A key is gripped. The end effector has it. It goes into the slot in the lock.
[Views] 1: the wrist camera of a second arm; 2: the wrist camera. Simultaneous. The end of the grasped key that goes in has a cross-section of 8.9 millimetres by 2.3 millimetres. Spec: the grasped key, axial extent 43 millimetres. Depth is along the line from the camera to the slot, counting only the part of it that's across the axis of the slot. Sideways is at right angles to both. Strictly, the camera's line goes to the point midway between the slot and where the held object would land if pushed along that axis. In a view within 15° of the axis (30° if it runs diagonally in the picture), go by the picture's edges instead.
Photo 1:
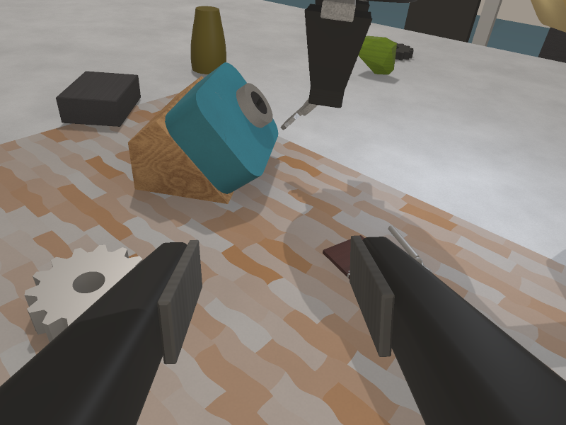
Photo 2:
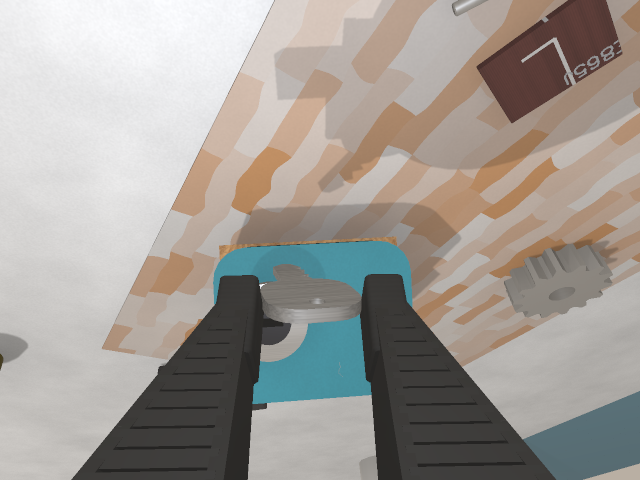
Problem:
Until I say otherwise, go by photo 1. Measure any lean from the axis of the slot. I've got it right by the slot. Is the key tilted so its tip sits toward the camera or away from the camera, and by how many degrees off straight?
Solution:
Tip away from the camera, 14°
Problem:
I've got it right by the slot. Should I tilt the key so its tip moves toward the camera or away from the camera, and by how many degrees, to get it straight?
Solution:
Tip toward the camera, 14°
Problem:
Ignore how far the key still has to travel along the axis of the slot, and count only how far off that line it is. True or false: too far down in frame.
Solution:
True
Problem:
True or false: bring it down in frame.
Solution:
False
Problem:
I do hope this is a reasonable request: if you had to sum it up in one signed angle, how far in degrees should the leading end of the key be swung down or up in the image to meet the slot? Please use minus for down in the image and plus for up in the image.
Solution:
+8°
